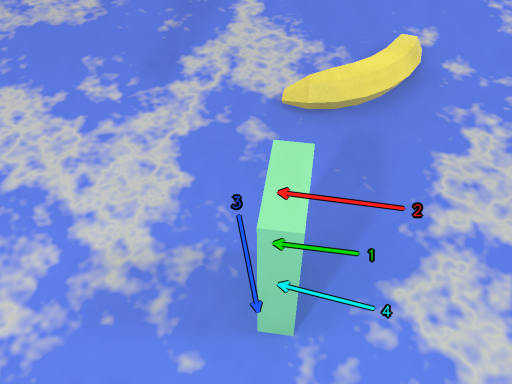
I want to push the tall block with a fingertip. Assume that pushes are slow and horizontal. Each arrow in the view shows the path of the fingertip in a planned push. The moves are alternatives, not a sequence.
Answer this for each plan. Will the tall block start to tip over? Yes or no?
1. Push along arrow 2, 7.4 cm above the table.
Yes
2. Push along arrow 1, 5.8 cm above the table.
Yes
